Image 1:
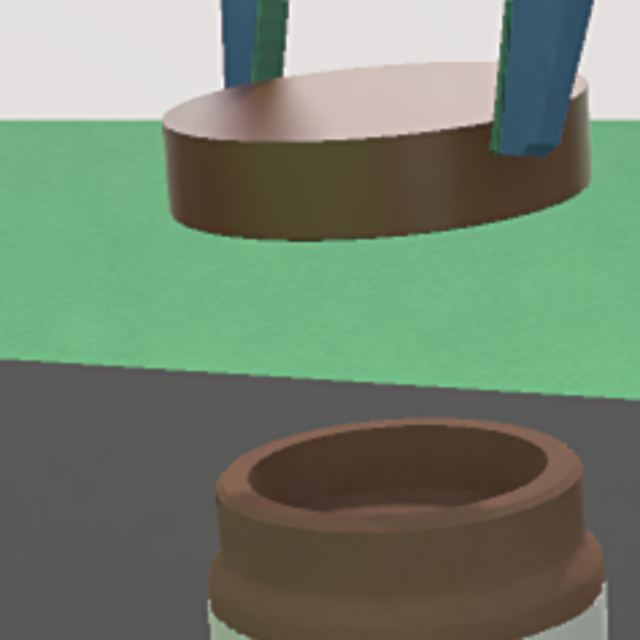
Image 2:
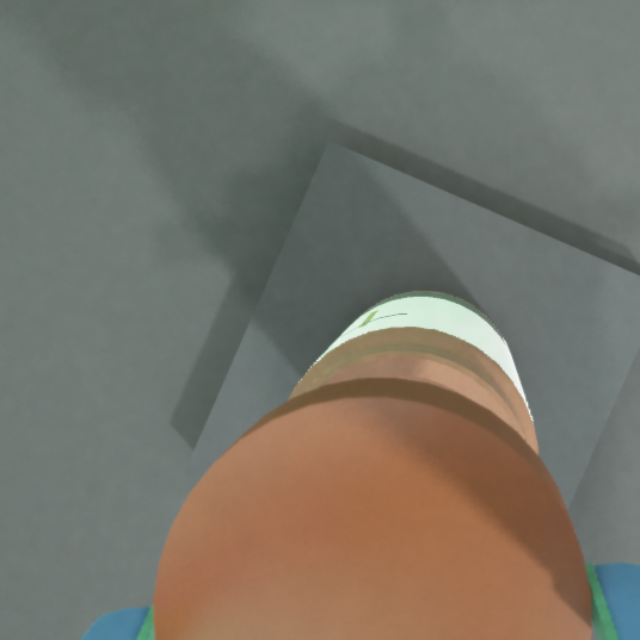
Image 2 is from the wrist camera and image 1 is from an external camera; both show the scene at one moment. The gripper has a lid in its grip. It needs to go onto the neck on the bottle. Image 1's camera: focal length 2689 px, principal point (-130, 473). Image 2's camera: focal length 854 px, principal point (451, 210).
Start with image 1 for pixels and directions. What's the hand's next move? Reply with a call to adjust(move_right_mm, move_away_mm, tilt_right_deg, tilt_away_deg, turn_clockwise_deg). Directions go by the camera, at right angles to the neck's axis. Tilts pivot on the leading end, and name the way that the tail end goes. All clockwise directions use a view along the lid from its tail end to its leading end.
adjust(0.1, -0.1, 0, 0, 0)
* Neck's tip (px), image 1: (395, 467)
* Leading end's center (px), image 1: (377, 194)
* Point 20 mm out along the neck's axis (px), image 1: (386, 320)
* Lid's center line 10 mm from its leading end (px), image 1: (372, 116)
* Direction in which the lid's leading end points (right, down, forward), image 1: [0.12, 0.95, 0.28]
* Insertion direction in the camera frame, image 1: [0.12, 0.95, 0.28]
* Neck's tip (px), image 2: (400, 484)
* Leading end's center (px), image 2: (381, 572)
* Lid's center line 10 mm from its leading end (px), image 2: (373, 607)
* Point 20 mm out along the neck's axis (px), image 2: (390, 526)
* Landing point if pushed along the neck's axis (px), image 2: (401, 484)
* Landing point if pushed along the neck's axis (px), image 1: (395, 467)
